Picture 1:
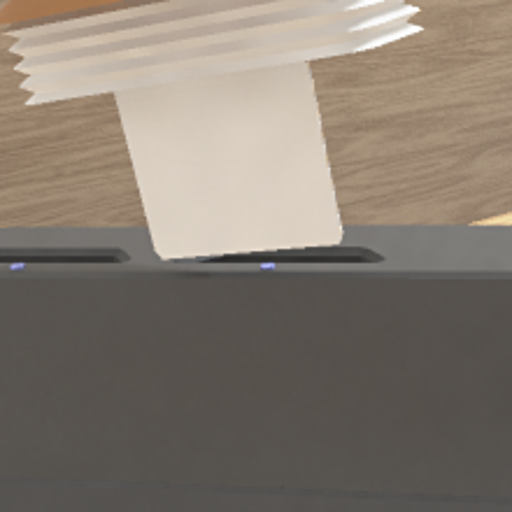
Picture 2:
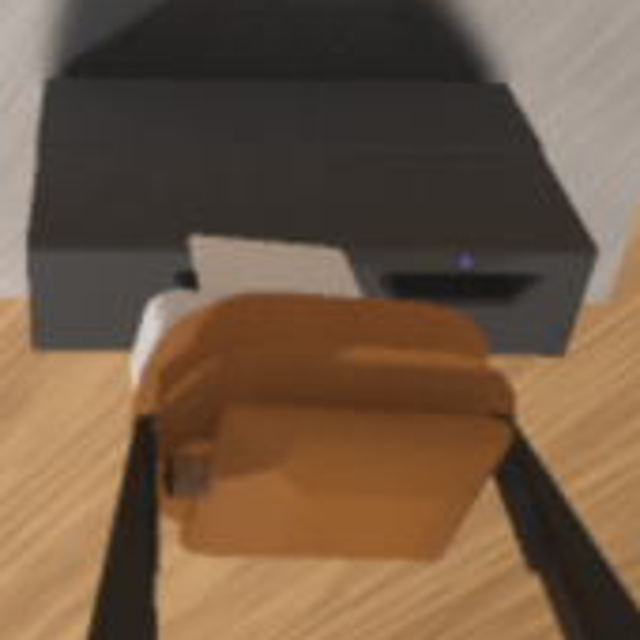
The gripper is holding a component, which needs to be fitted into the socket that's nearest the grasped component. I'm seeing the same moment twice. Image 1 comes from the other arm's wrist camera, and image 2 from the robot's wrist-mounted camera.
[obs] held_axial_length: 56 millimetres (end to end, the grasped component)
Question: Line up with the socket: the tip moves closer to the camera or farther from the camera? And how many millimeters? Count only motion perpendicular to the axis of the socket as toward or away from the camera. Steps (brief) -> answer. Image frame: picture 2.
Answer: Picture 2: tip at (261, 254), socket at (256, 288)
Picture 1: tip at (257, 246), socket at (283, 254)
Let g be the gap along the axis, d the offset away from picture 2's camera, and s the offset to the right in picture 2
s ≈ 1.7 mm
In picture 2 it looks -5.7 mm out along the axis: 0.68 g + 0.73 d = -5.7
In picture 1 it looks 1.4 mm out along the axis: 0.97 g + 0.24 d + 0.03 s = 1.4
Solving: g = 4.3 mm, d = -11.8 mm
Final answer: farther, 11.8 mm
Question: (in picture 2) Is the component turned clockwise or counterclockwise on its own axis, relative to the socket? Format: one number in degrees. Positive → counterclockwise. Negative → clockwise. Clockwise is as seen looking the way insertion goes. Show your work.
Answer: Across its tip, its midline runs from (189, 248) to (330, 260)
Matched to the socket, that would run from (187, 260) to (333, 249)
So it's rolled about 12° clockwise
Final answer: -12
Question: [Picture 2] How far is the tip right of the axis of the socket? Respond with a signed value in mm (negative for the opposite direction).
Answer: 1.7
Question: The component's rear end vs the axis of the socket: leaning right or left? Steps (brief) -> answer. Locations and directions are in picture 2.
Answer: Tip at (261, 254)
50 mm back along its center line: (344, 491)
If it were straight, that would be at (298, 492)
The difference has a component of 45.3 px right
At about 7.3 px/mm, that's 45.3 / 7.3 = 6.2 mm
Its rear end leans asin(6.2 / 50) = 7° that way, so its tip points left
Final answer: right
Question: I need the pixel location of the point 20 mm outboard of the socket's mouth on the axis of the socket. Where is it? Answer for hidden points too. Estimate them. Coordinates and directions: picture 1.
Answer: (268, 107)
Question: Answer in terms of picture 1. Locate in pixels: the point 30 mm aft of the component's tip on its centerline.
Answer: (203, 5)
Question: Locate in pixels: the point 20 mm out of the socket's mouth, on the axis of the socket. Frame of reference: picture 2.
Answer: (268, 367)
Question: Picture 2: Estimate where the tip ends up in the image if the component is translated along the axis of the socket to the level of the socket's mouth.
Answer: (258, 239)
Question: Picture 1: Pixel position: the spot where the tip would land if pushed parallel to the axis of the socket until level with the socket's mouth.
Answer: (260, 278)
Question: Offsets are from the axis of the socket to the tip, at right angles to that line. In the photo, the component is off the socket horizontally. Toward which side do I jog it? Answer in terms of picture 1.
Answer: The right side
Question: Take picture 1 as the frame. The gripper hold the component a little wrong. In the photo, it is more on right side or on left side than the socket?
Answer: Left side
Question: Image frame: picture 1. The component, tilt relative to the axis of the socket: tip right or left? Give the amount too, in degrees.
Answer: right, 7°
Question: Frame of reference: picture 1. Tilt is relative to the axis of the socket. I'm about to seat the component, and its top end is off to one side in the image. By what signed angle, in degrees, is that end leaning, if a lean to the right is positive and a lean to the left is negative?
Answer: -7°
